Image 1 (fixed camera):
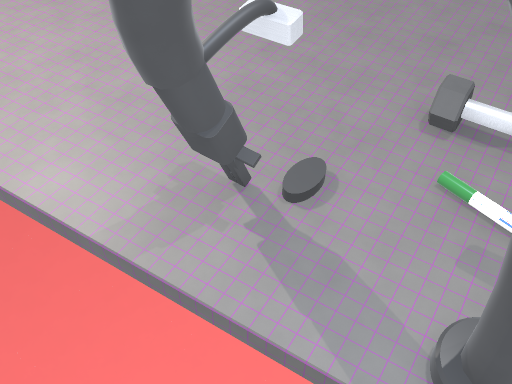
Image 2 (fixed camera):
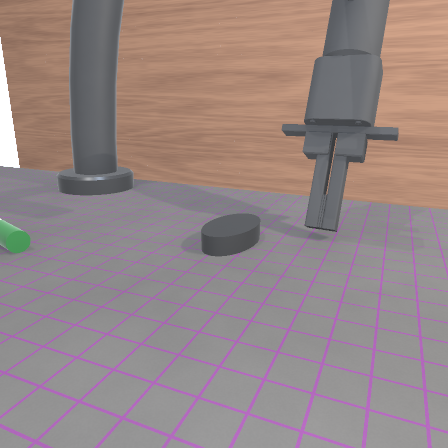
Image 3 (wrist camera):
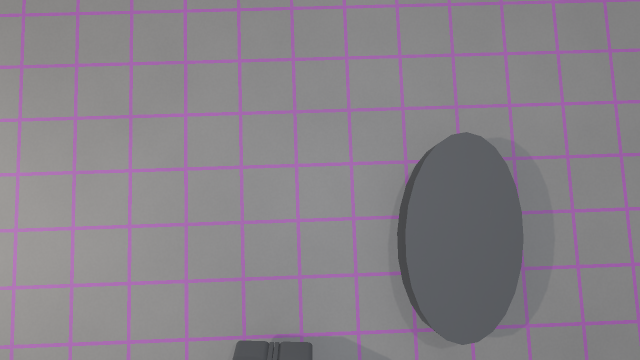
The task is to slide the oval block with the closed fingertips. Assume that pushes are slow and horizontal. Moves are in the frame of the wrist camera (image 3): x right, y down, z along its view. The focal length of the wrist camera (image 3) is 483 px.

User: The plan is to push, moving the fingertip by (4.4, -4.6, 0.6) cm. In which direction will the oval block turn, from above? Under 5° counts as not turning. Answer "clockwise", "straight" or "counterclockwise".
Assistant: clockwise
